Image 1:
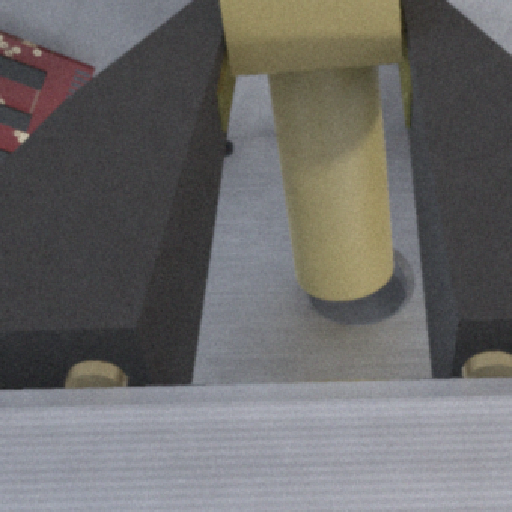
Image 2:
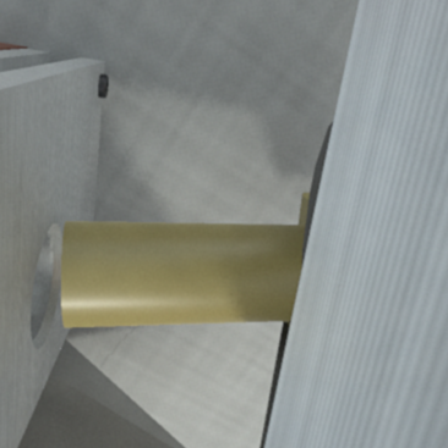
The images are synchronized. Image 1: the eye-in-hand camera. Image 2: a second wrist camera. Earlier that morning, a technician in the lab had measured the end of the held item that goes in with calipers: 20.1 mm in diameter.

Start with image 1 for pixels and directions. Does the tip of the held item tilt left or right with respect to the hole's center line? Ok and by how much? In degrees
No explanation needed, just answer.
right, 4°

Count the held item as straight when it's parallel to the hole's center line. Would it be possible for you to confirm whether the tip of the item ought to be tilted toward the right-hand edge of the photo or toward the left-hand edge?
It ought to be tilted toward the left-hand edge.

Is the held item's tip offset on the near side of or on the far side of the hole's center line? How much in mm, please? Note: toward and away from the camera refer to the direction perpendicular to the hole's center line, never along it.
far side, 0.6 mm

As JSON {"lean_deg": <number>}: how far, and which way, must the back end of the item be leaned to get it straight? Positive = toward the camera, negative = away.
{"lean_deg": 8}

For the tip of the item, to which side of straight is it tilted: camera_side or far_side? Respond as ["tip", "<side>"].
["tip", "camera_side"]

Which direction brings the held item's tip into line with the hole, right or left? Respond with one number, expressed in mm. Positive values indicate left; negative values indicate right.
-2.6

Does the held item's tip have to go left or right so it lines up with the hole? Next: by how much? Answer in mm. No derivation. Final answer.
right, 2.6 mm
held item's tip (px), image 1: [344, 267]
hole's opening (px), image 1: [357, 279]
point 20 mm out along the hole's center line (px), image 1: [356, 205]
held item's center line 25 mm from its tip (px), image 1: [333, 161]
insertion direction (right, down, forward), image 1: [0.00, 0.84, 0.54]
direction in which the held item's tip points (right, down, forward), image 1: [0.08, 0.91, 0.41]
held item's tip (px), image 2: [65, 274]
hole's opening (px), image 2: [48, 285]
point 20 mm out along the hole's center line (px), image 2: [154, 297]
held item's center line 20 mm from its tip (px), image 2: [172, 273]
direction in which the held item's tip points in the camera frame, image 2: [-0.97, -0.01, -0.24]
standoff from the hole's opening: 2.9 mm
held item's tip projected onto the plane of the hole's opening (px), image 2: [49, 272]
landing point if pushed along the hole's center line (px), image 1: [344, 277]

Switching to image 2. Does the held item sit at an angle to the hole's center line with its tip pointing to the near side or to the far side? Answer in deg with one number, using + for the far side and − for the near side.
-6

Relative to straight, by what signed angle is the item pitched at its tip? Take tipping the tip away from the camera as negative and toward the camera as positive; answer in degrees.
+6°
